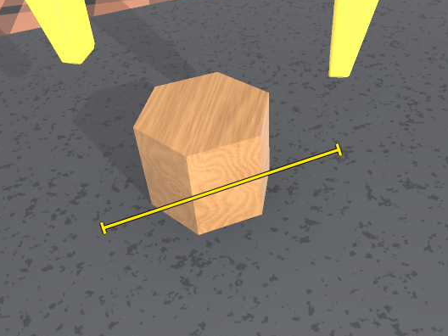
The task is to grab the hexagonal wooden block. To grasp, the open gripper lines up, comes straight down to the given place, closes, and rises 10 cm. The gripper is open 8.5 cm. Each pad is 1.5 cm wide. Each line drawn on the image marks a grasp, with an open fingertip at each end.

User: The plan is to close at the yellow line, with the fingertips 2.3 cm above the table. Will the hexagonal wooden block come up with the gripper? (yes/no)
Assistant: no
